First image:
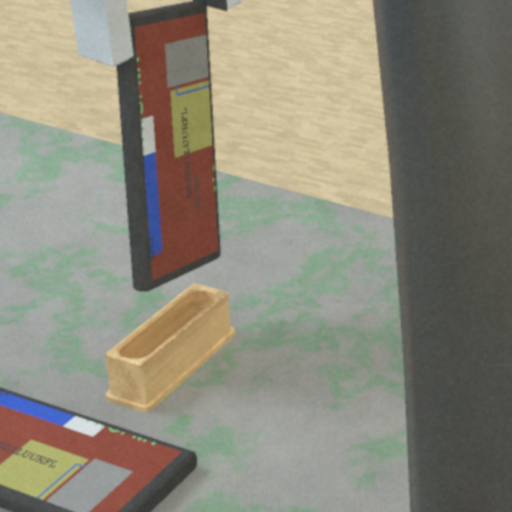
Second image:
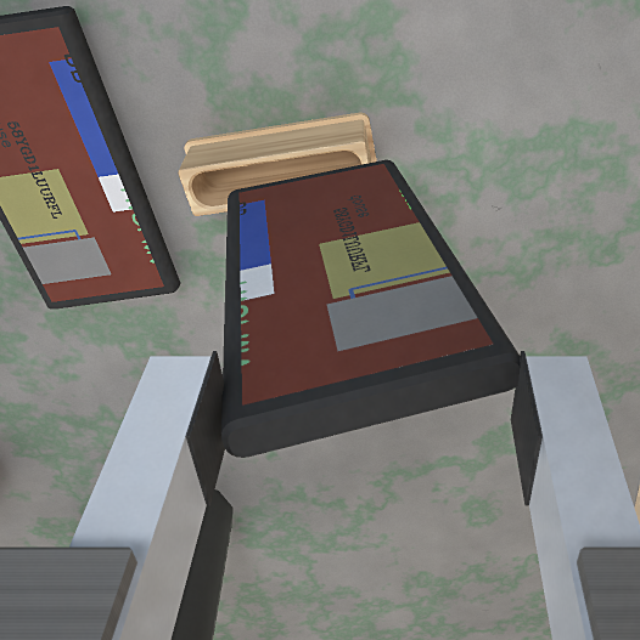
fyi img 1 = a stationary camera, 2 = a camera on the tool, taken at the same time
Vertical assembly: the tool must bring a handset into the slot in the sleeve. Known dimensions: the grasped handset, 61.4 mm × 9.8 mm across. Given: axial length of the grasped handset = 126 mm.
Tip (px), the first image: [178, 273]
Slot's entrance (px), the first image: [168, 321]
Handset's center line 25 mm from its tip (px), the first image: [175, 222]
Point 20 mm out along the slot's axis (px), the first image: [165, 284]
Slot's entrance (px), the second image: [277, 180]
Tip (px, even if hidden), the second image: [313, 185]
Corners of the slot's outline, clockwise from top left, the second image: [186, 176], [358, 149], [365, 184], [198, 209]
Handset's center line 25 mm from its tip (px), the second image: [321, 212]
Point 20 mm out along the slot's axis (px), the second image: [271, 205]
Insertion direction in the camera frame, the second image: [-0.06, -0.55, 0.83]
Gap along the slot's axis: 17.1 mm
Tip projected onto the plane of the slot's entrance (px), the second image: [315, 165]
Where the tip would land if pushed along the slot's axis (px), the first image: [181, 304]

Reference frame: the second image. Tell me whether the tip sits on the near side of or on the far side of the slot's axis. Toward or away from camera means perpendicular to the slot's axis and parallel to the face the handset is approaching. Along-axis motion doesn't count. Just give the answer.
Near side

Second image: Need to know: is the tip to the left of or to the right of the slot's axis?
Right

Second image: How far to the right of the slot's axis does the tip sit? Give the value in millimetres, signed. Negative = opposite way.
13.7

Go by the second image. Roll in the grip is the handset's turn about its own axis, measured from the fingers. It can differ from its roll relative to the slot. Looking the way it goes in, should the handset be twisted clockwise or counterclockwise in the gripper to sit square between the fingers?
It should be twisted clockwise in the gripper.

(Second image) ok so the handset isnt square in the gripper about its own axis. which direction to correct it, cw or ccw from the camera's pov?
cw

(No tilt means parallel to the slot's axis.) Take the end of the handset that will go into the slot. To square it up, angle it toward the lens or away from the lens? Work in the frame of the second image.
Toward the lens

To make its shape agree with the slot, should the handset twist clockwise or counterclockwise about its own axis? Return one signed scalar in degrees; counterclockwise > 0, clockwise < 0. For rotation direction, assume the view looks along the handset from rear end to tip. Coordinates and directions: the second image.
1

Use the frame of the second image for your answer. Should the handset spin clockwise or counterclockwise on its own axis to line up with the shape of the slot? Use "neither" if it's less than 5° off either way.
neither

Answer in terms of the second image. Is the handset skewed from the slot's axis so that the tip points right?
No

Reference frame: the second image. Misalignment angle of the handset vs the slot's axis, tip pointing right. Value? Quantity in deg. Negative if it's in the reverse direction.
-7
